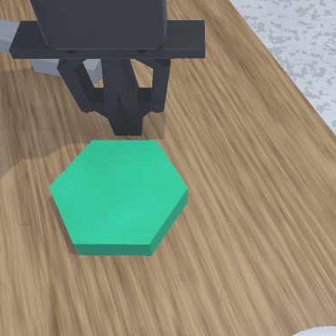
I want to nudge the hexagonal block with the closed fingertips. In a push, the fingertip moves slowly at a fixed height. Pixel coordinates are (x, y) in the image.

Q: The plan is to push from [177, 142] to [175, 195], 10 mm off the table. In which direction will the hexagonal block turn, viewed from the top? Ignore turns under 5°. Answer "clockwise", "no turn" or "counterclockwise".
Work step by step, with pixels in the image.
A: In the image, it goes mostly down.
The center of mass is at [120, 194].
The push's line passes right of the center of mass.
Pushing down, right of the center of mass, turns it clockwise.
Answer: clockwise
